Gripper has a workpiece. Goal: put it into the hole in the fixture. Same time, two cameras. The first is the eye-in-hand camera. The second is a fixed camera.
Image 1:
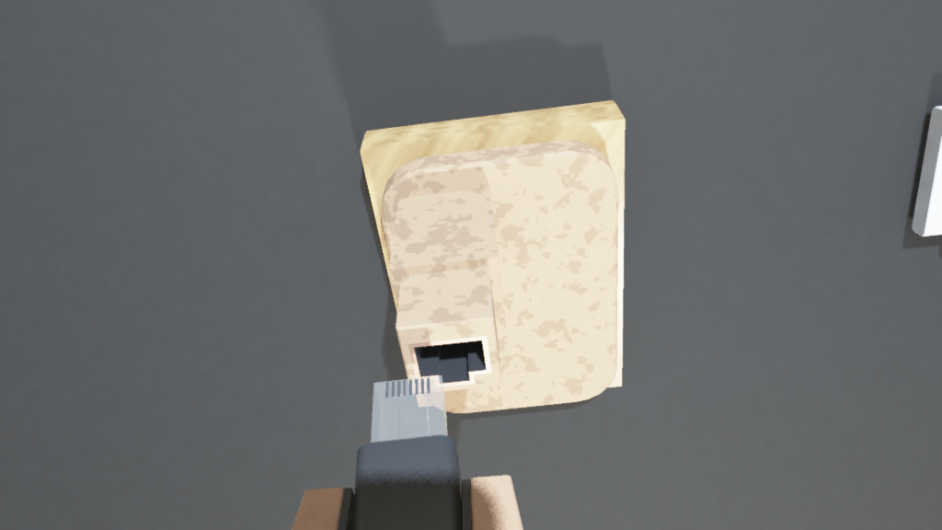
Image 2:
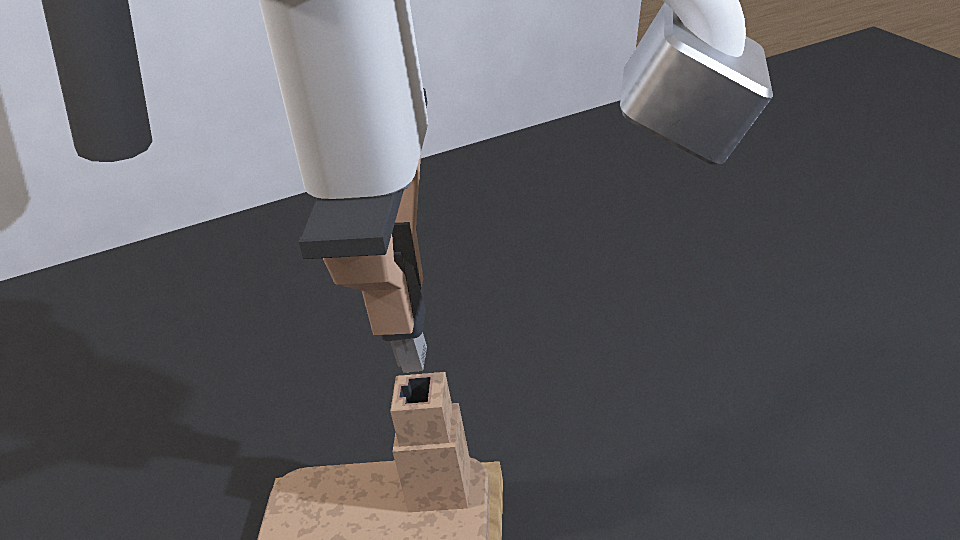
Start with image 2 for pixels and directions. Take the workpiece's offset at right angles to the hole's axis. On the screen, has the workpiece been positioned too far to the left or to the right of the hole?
It has been positioned too far to the right.

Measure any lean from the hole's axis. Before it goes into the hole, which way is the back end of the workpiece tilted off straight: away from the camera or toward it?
The back end is tilted 2° toward the camera.

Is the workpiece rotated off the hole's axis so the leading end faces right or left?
Right

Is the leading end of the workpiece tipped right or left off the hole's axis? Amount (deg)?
4° right

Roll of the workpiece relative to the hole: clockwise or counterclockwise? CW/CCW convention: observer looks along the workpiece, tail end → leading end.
Clockwise

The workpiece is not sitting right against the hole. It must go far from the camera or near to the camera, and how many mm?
Near to the camera, by 7.0 mm.
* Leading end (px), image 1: (410, 391)
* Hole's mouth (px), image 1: (450, 358)
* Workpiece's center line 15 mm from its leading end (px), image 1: (410, 463)
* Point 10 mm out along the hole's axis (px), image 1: (450, 398)
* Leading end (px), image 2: (415, 360)
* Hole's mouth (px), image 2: (418, 390)
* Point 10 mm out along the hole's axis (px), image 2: (412, 366)
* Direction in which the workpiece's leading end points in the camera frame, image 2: [0.19, 0.79, 0.58]
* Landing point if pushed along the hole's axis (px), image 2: (418, 376)
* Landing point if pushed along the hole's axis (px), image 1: (412, 364)

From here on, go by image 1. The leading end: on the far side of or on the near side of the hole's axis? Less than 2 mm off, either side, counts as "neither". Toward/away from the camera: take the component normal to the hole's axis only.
neither

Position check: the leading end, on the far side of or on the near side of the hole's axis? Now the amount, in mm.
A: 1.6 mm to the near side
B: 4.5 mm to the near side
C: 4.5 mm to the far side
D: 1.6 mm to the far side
D
